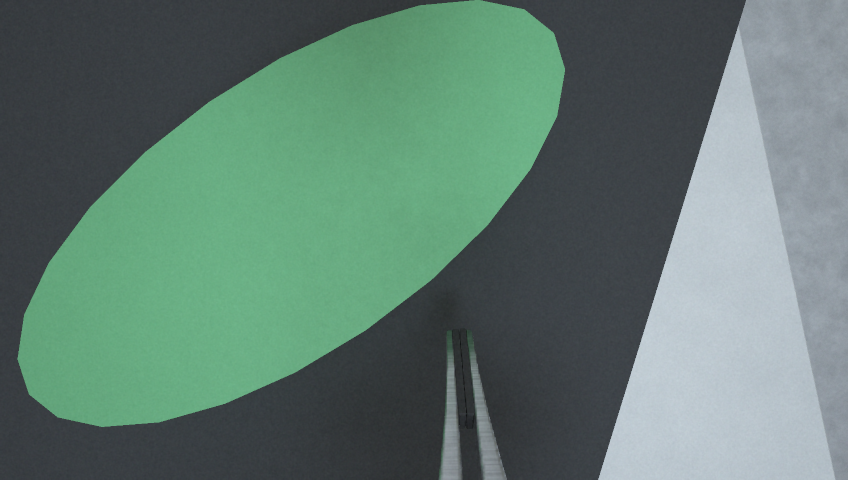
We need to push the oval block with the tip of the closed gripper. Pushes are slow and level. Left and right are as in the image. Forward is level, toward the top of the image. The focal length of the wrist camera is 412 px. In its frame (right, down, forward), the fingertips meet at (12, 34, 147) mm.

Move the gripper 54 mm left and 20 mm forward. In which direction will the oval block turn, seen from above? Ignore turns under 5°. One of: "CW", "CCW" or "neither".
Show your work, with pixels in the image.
The push goes from (458, 335) to (307, 279).
In the image, it goes mostly left.
The center of mass is at (306, 218).
The push's line passes below the center of mass.
Pushing left, below the center of mass, turns it clockwise.
Answer: CW
